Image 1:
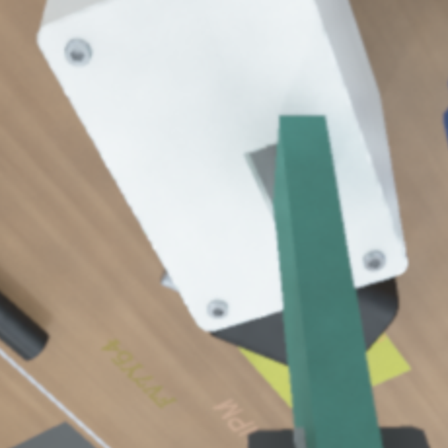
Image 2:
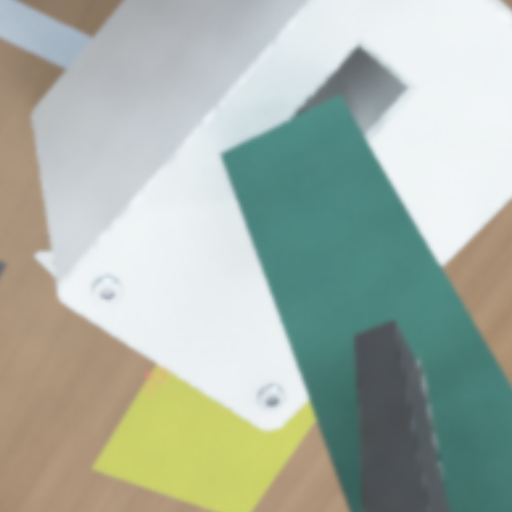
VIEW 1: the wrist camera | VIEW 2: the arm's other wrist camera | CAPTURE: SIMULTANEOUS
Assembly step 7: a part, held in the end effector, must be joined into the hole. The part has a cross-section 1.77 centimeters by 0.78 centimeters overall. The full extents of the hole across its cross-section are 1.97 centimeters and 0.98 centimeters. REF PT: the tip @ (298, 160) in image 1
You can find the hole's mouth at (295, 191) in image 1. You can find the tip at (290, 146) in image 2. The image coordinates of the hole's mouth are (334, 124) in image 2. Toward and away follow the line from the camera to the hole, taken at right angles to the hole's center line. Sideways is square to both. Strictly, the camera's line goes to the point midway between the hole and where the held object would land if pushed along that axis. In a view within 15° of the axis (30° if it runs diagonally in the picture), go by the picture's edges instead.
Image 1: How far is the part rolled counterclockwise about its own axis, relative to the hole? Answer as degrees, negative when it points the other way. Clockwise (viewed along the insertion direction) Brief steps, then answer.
Across its tip, its midline runs from (278, 160) to (317, 160)
Matched to the hole, that would run from (279, 167) to (316, 153)
So it's rolled about 24° clockwise
=> -24
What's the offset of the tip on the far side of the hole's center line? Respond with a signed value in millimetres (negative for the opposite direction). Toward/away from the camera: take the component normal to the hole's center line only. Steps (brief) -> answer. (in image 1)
Image 1: tip at (298, 160), hole at (295, 191)
Image 2: tip at (290, 146), hole at (334, 124)
Let g be the gap along the axis, d the offset away from image 1's camera, and s the offset to the right in image 1
s ≈ 0.9 mm
In image 1 it looks -5.2 mm out along the axis: 0.57 g + 0.82 d = -5.2
In image 2 it looks -6.6 mm across the axis (right is positive): 1.0 d - 0.04 s = -6.6
Solving: g = 0.3 mm, d = -6.6 mm
=> -6.6
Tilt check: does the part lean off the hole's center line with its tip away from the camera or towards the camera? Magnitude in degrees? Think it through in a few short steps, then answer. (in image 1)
If it were straight, the part would be seen about 33° from end-on
It's seen about 33° from end-on
Its tail end leans 33 - 33 = 0°
=> 0°
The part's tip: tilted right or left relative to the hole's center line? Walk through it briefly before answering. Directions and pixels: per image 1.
Tip at (298, 160)
50 mm back along its center line: (324, 360)
If it were straight, that would be at (310, 361)
The difference has a component of 14.2 px right
At about 7.22 px/mm, that's 14.2 / 7.22 = 2.0 mm
Its tail end leans asin(2.0 / 50) = 2° that way, so its tip points left
=> left
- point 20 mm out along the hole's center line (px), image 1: (298, 263)
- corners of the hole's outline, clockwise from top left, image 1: (248, 155), (302, 136), (338, 226), (287, 242)
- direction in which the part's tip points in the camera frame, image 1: [-0.02, -0.74, 0.67]
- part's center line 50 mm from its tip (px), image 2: (378, 335)
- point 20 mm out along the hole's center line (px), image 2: (372, 191)
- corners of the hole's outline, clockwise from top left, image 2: (360, 46), (411, 90), (310, 197), (258, 157)
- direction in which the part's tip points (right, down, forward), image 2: [-0.17, -0.55, 0.82]
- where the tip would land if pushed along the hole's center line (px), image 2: (289, 145)
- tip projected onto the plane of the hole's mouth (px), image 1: (298, 159)
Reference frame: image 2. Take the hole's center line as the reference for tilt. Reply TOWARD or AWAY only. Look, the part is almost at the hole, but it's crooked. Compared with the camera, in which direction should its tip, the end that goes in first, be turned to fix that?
TOWARD
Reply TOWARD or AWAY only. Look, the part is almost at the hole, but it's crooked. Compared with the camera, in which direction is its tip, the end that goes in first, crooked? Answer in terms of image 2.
AWAY
